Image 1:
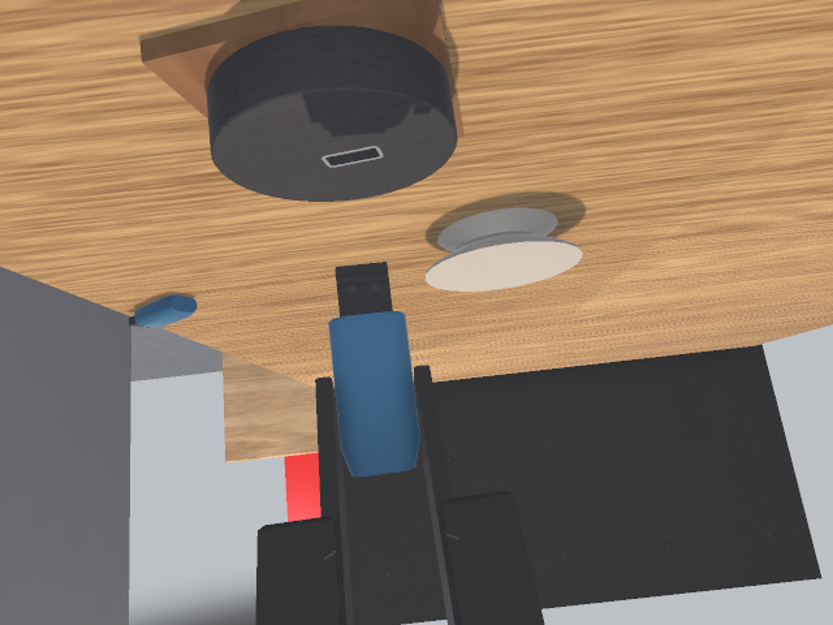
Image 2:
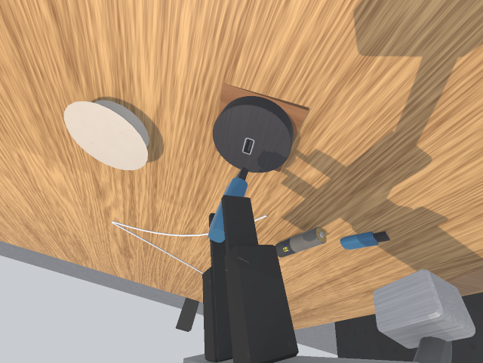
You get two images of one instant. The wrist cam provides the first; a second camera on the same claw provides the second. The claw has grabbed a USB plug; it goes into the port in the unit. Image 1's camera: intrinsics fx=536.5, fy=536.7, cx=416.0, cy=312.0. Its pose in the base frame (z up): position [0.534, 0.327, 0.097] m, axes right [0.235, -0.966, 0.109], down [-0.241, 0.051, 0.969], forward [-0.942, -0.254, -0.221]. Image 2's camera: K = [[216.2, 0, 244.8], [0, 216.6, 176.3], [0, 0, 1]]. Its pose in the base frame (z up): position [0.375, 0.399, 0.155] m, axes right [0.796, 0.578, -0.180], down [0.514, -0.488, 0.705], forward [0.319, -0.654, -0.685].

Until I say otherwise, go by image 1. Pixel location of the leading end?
(361, 266)
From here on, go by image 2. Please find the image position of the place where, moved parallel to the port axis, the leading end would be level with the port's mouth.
(252, 147)
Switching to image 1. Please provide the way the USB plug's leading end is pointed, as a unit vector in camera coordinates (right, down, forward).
[-0.12, -0.98, 0.15]
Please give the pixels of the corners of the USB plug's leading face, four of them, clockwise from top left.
(334, 266), (387, 261), (386, 266), (336, 271)
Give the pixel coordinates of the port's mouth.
(352, 157)
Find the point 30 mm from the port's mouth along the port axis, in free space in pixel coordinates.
(366, 275)
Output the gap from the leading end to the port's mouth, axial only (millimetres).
28.4
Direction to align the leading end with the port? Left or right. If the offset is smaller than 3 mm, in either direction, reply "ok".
ok
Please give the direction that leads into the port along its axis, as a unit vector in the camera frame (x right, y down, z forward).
[-0.12, -0.98, 0.15]
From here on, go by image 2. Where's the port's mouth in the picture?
(248, 146)
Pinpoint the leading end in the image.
(242, 173)
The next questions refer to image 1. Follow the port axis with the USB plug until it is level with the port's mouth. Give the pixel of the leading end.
(348, 151)
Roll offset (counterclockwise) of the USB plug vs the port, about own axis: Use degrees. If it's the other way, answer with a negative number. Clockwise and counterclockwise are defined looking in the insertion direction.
-14
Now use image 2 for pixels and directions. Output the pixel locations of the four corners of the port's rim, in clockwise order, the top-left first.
(246, 138), (253, 140), (249, 153), (243, 151)
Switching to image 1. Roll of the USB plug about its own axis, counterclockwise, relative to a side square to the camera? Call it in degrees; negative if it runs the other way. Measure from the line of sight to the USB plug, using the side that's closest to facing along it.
0
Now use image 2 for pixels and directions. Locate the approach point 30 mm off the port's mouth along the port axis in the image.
(236, 173)
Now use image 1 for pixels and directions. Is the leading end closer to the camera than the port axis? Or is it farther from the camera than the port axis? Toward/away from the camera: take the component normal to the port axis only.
Closer
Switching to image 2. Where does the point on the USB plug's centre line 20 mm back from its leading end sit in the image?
(233, 196)
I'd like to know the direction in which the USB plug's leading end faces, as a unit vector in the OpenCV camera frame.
[0.25, -0.68, 0.68]
